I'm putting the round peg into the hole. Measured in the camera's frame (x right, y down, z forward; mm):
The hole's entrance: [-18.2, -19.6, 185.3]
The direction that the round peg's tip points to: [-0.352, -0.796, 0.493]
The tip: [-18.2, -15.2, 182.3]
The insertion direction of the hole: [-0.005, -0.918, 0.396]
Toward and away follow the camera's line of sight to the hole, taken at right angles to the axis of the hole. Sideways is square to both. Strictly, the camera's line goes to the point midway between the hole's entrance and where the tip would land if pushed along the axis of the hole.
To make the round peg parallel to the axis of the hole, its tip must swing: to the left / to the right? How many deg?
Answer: Right, 19°
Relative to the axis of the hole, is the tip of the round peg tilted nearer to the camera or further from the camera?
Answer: Further
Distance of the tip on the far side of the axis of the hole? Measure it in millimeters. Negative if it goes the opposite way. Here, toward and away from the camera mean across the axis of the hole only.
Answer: -1.0
